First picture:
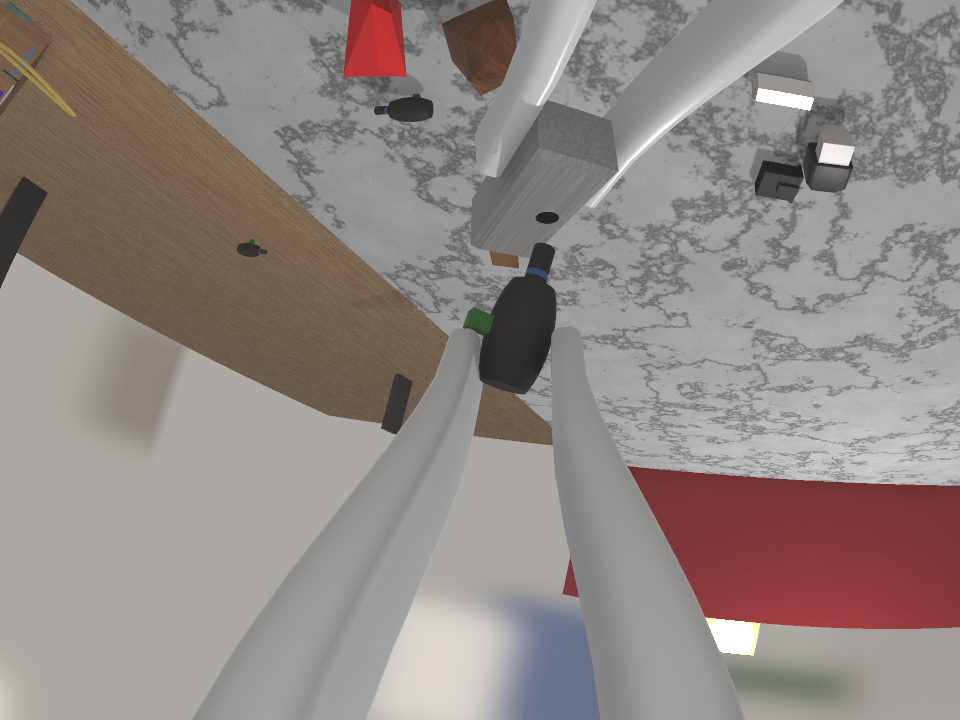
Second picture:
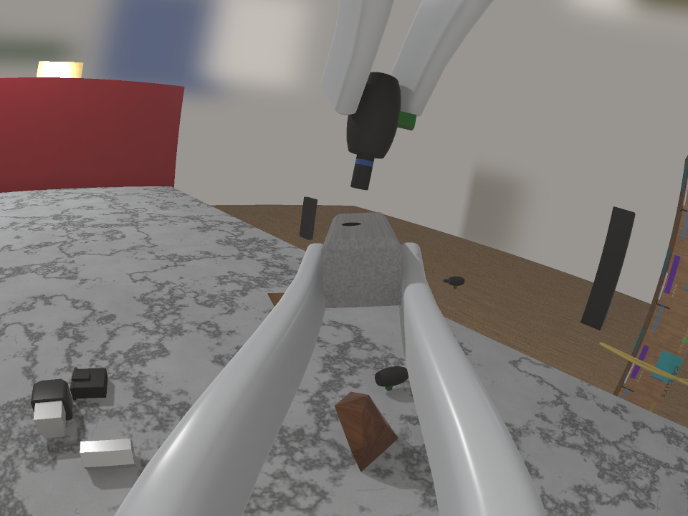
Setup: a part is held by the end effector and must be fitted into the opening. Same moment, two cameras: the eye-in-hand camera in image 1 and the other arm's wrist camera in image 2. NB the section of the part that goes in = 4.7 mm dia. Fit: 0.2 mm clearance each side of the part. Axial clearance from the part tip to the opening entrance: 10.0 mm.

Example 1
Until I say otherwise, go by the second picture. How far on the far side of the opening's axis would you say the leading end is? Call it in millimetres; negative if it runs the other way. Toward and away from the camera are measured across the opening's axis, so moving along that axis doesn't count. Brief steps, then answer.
The second picture: leading end at (359, 188), opening at (351, 224)
The first picture: leading end at (544, 247), opening at (547, 218)
Let g be the gap along the axis, d the offset away from the second picture's camera, and s the offset to the right in the second picture
s ≈ 2.5 mm
In the second picture it looks 9.2 mm out along the axis: 0.98 g + 0.17 d = 9.2
In the first picture it looks -0.7 mm across the axis (right is positive): -0.44 d - 0.9 s = -0.7
Solving: g = 10.0 mm, d = -3.5 mm
So: -3.5
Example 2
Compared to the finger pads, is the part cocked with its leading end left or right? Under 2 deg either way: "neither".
Left
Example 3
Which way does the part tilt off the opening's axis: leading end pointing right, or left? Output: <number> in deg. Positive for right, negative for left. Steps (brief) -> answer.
Leading end at (359, 188)
30 mm back along its center line: (380, 82)
If it were straight, that would be at (353, 75)
The difference has a component of 27.7 px right
At about 3.79 px/mm, that's 27.7 / 3.79 = 7.3 mm
Its rear end leans asin(7.3 / 30) = 14° that way, so its leading end points left
So: -14
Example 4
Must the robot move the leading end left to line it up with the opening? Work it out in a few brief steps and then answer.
Leading end at (359, 188), opening at (351, 224)
Gap along the axis ≈ 10.0 mm
Pushed straight in, it lands at (360, 226)
Its miss has a component of 9.3 px right
Scale that way ≈ 3.7 px/mm
Offset = 9.3 / 3.7 = 2.5 mm
So: Yes
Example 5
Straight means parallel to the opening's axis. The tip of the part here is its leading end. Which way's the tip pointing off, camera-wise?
Toward the camera.
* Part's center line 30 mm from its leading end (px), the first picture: (504, 381)
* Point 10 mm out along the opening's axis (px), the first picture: (548, 256)
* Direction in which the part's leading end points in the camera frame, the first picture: [0.30, -0.93, 0.19]
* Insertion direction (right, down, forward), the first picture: [0.03, -0.97, 0.26]
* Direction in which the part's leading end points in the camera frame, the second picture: [-0.20, 0.97, 0.13]
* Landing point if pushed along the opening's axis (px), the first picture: (543, 208)
